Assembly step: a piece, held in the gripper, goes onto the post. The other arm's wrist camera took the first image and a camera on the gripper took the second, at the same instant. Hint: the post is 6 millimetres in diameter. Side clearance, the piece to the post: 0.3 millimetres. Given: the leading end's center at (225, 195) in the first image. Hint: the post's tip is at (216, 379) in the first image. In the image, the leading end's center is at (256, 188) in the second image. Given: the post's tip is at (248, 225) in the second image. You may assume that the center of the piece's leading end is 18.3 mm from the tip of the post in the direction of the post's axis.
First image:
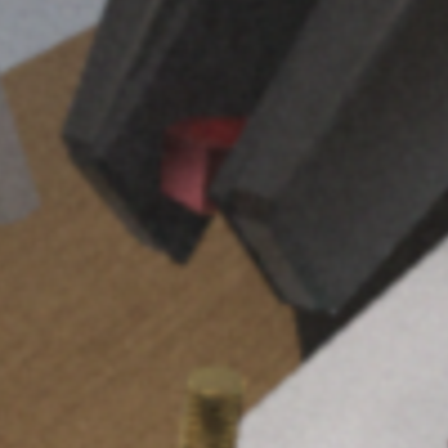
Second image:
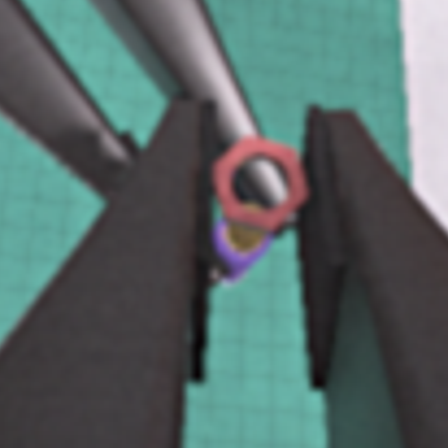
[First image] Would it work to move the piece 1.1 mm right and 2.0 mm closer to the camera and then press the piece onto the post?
No. That move goes the wrong way. Move the piece 1.1 mm right and 2.0 mm farther from the camera. Then guide it straight on.
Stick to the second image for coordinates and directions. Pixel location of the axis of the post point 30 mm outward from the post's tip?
(266, 193)
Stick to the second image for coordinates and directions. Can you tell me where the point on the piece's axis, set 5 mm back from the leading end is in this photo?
(260, 182)
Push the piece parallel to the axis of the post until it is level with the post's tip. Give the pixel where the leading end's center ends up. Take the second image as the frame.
(247, 208)
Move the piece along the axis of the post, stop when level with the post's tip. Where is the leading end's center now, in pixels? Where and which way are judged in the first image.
(204, 387)
